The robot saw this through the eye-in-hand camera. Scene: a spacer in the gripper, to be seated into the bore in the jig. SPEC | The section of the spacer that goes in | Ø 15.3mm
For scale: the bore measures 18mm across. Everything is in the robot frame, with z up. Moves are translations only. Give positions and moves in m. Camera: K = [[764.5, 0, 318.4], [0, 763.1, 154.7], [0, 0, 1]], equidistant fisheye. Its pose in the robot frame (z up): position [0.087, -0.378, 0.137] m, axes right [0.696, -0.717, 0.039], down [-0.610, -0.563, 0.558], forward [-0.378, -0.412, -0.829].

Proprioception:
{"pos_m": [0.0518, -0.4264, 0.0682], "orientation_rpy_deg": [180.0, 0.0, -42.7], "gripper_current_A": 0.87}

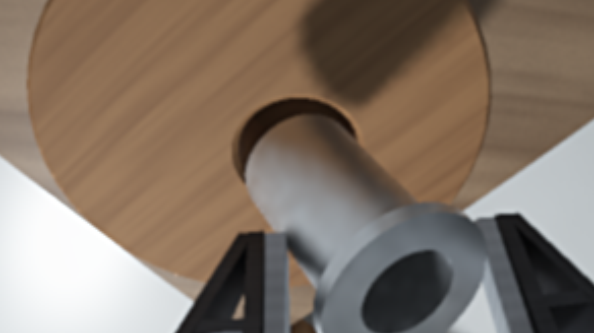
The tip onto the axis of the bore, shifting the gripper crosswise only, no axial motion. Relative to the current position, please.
[-0.0035, -0.0033, 0.0000]
